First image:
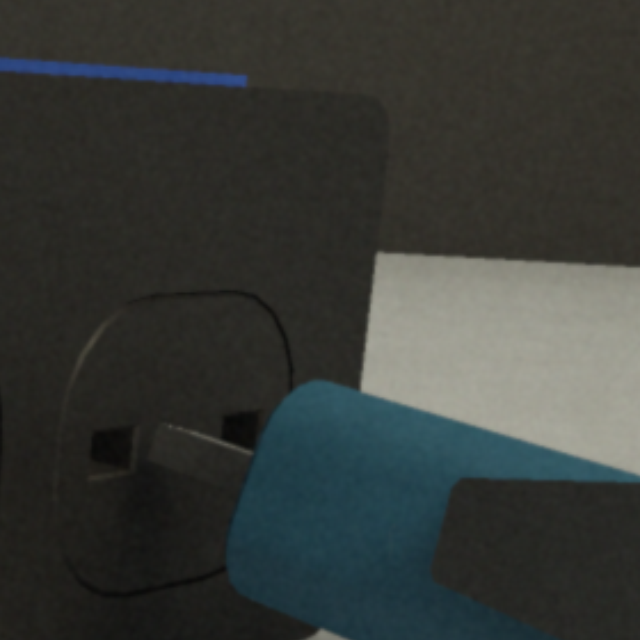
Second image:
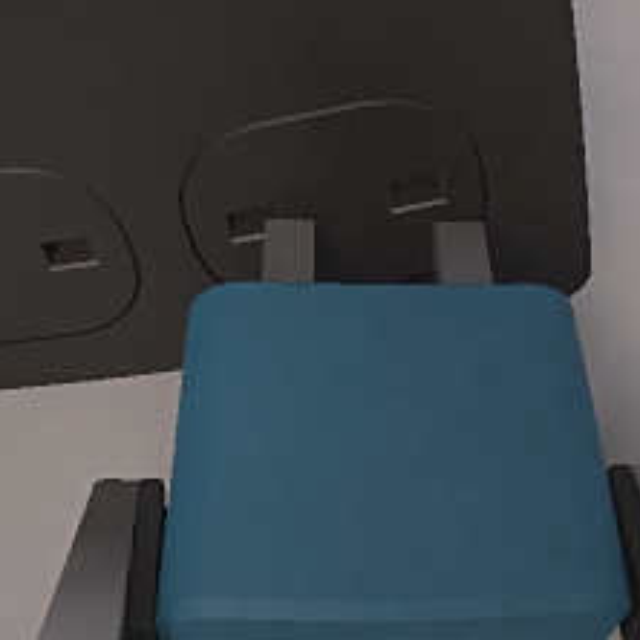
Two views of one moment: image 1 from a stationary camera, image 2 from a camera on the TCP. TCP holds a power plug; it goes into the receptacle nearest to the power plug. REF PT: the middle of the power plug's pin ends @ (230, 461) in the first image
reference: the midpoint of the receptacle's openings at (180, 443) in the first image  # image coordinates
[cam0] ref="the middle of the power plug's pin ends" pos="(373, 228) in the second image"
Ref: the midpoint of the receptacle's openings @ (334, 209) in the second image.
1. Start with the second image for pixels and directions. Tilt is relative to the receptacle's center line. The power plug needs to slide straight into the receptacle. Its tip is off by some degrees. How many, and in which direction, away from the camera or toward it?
5.6 degrees, toward the camera.
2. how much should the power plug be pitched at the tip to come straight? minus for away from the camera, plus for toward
-5.6°
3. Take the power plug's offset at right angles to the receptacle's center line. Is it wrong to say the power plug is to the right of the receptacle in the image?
No
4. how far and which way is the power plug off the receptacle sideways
5 mm right
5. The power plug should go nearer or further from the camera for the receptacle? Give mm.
Nearer, 1 mm.
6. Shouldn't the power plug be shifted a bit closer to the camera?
Yes
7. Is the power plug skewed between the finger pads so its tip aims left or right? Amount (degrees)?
right, 1.9 degrees
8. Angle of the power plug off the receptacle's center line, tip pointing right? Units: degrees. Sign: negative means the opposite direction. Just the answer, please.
2.8
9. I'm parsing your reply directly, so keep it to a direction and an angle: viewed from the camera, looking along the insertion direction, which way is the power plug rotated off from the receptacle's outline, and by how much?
clockwise 14.1°
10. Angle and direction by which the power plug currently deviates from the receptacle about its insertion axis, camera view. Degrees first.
14.1° clockwise
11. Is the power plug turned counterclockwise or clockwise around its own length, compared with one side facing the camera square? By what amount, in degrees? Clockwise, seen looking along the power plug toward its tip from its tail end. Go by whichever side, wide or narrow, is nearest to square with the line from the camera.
clockwise, 7.5 degrees
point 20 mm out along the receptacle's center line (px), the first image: (344, 479)
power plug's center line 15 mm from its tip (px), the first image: (345, 502)
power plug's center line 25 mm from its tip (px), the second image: (382, 385)
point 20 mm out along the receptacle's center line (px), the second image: (344, 316)
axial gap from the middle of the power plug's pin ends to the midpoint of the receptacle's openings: 3 mm
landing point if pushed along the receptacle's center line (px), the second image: (371, 212)
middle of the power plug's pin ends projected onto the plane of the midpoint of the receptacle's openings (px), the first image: (204, 455)
